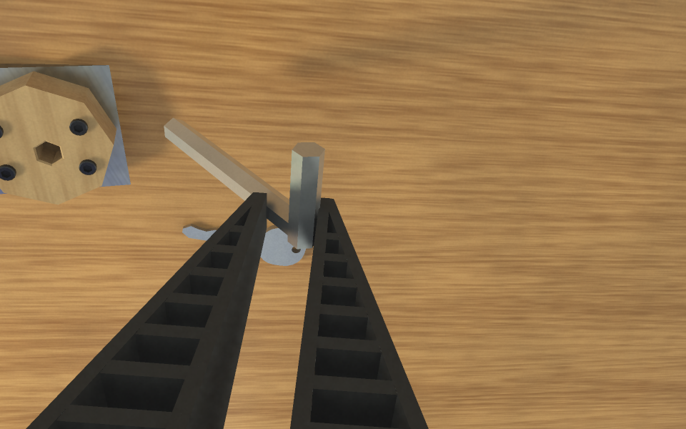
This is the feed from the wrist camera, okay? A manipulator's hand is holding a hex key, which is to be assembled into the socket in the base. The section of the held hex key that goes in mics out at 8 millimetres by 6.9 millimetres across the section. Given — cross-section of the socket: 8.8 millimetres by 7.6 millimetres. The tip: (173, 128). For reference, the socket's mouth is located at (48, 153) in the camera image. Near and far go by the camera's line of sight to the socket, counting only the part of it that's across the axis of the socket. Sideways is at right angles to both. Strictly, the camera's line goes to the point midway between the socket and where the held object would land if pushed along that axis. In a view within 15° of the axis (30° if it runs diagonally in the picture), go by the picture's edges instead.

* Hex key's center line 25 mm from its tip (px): (214, 160)
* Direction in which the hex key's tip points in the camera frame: [-0.68, -0.48, 0.56]
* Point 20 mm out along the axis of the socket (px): (37, 183)
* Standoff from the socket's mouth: 13.4 mm
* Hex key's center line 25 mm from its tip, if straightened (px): (173, 164)
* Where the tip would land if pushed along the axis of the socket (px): (173, 111)
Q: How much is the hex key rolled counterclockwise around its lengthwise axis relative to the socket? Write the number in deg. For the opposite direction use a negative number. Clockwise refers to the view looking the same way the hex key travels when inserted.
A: -1
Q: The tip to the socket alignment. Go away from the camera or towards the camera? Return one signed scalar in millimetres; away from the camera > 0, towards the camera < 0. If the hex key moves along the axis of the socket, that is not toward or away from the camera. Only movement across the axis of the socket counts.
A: +26.6
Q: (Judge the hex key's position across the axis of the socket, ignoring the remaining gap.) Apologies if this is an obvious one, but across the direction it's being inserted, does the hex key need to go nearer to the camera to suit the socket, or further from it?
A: further
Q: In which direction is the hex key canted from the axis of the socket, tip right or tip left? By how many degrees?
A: 28° left
